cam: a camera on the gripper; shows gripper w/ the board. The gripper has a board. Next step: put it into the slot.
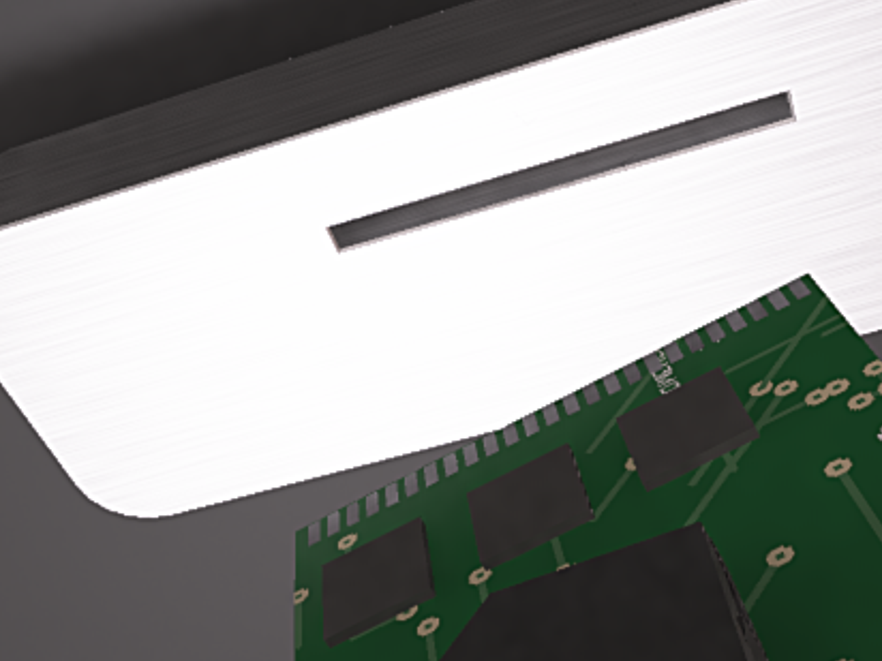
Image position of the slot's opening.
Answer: (555, 175)

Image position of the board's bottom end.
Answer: (548, 411)

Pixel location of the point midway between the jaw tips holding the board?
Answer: (633, 623)

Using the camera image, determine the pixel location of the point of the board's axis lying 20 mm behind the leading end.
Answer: (586, 524)

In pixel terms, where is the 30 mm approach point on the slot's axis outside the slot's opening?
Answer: (575, 345)

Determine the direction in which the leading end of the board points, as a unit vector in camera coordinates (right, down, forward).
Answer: [-0.11, -0.48, 0.87]

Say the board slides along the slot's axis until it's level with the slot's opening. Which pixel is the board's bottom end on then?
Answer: (524, 149)

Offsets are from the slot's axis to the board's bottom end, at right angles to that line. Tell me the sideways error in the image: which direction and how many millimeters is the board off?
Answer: Left, 3.2 mm

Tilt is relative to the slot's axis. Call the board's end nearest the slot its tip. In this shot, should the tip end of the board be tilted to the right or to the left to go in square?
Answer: It should be tilted to the right.

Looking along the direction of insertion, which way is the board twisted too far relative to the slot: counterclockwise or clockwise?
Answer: counterclockwise

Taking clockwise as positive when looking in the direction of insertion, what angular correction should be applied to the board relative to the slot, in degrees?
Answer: 7.9°

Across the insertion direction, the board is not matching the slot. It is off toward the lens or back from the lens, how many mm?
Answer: Toward the lens, 3.8 mm.

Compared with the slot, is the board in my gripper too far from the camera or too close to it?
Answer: It's too close to the camera.

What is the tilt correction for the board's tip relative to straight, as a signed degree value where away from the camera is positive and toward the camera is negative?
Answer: -14.7°

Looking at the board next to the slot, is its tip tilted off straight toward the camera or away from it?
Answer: Its tip is tilted off away from the camera.

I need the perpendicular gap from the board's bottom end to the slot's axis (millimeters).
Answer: 4.9 mm
